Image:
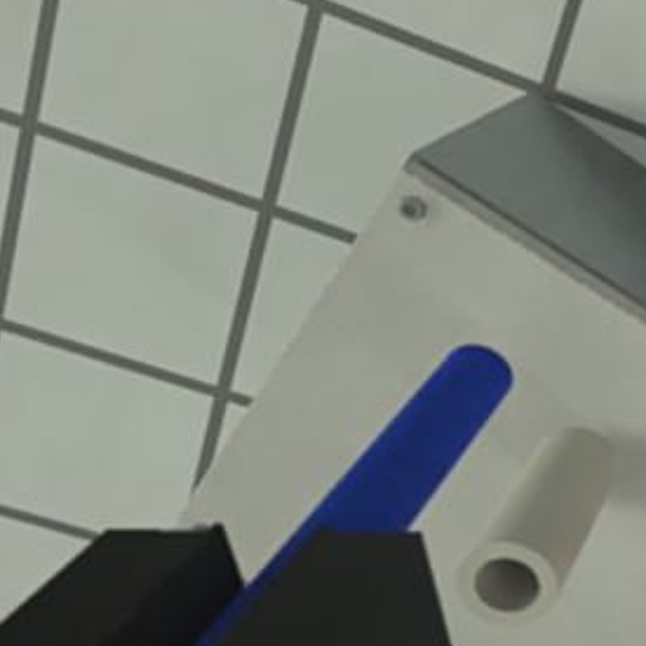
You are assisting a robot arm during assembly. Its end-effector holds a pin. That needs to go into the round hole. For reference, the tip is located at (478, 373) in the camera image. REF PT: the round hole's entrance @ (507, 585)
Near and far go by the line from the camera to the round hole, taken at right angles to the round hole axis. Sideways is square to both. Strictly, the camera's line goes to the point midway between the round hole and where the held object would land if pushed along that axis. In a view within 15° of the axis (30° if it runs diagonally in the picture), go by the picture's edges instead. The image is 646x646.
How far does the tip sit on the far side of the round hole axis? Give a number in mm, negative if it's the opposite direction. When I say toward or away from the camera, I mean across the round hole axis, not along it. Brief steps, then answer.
Tip at (478, 373), round hole at (507, 585)
Gap along the axis ≈ 9.5 mm
Pushed straight in, it lands at (499, 350)
Its miss has a component of 201.3 px nearer to the camera
Scale that way ≈ 5.43 px/mm
Offset = 201.3 / 5.43 = 37.1 mm
Answer: -37.1

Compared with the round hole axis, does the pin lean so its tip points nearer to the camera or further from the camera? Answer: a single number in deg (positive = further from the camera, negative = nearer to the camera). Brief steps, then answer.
If it were straight, the pin would be seen about 29° from end-on
It's seen about 37° from end-on
Its rear end leans 37 - 29 = 8° further from the camera, so its tip points nearer to the camera
Answer: -8

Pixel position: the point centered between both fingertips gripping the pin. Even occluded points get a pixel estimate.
(298, 601)

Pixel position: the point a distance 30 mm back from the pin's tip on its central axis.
(387, 488)

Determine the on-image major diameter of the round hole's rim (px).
66 px

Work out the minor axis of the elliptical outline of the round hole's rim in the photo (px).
53 px
